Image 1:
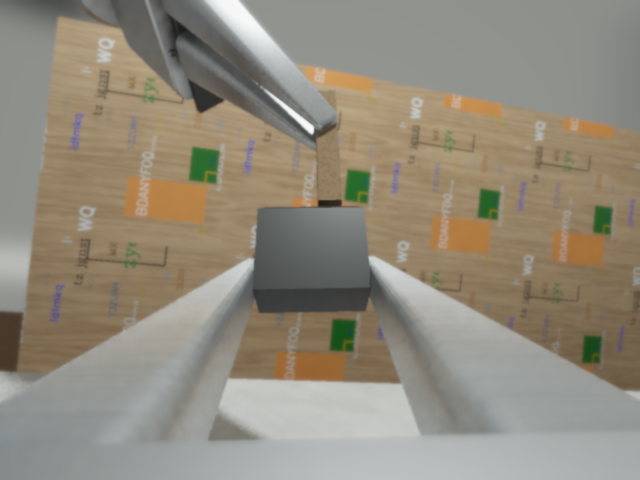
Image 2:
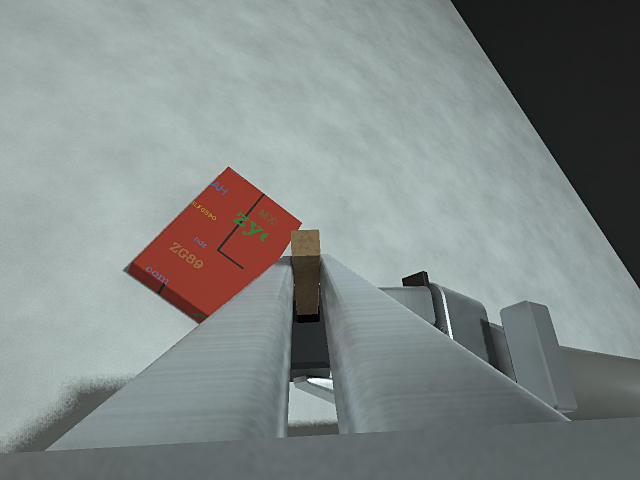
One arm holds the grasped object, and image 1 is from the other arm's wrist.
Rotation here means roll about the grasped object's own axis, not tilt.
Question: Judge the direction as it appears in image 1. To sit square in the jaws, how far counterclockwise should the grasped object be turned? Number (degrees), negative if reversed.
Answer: 0
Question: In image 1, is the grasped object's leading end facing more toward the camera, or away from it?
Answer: Toward
